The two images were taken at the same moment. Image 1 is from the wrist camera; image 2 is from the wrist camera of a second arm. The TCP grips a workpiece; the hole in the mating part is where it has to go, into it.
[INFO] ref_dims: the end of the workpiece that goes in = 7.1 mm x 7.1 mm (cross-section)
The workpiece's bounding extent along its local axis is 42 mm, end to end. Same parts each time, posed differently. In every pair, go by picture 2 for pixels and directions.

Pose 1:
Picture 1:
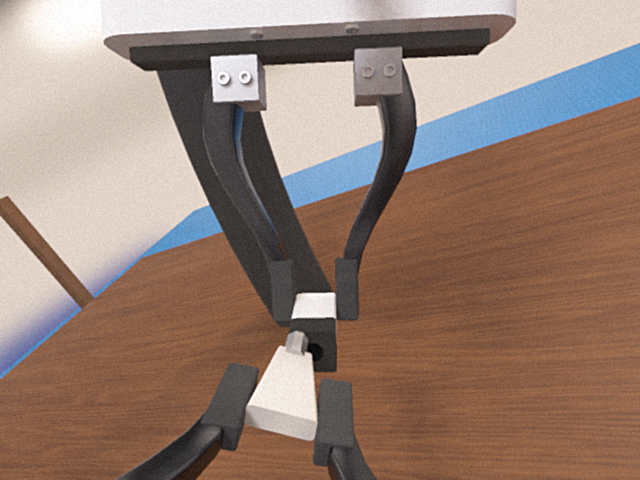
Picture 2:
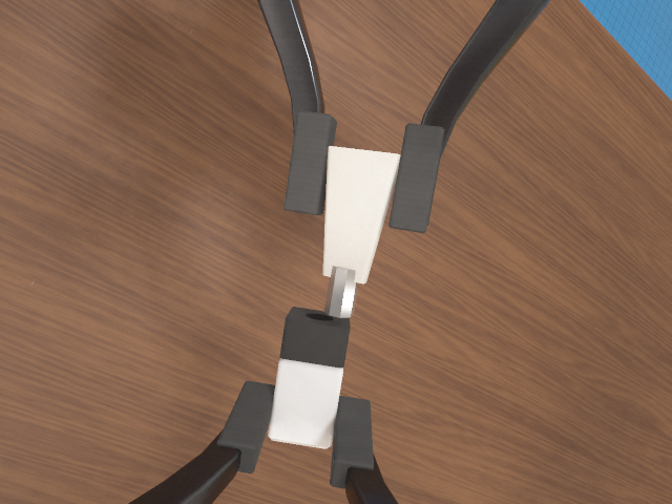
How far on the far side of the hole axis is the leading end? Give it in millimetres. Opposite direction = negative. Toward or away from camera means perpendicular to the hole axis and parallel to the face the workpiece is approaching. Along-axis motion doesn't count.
-6.9

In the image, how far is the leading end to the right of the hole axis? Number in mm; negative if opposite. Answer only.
+5.0

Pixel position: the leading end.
(338, 314)

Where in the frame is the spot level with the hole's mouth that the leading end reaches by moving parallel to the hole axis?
(336, 325)

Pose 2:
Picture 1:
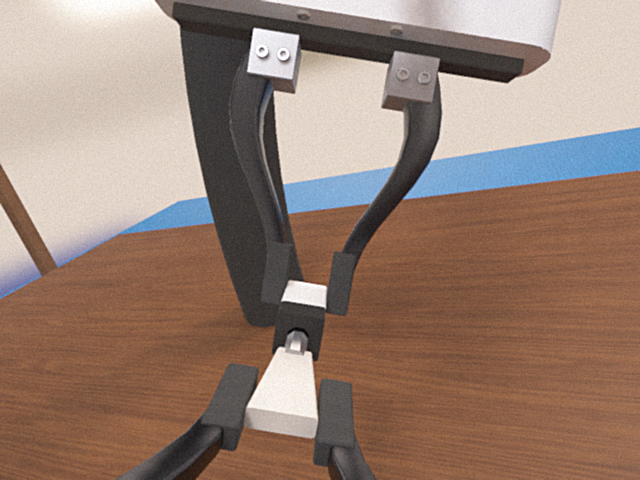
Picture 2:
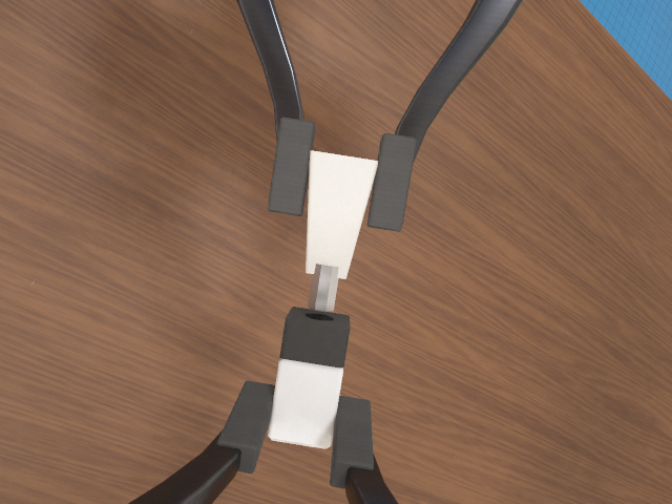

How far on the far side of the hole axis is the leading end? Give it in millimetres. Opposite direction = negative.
0.0

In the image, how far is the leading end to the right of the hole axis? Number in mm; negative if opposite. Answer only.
0.0

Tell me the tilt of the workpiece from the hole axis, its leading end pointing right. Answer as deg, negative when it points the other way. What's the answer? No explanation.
0

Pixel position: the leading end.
(320, 308)

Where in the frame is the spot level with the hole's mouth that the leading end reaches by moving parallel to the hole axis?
(319, 316)
